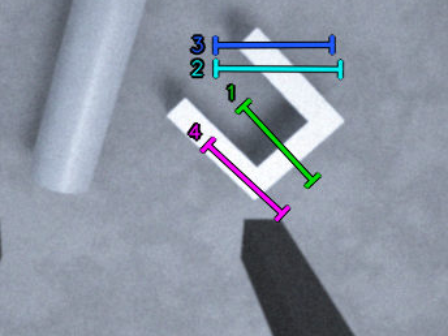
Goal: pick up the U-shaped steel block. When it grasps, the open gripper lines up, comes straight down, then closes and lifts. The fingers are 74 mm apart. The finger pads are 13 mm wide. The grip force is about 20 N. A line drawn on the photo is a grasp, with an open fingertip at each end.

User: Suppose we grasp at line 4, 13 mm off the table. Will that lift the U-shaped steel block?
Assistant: No
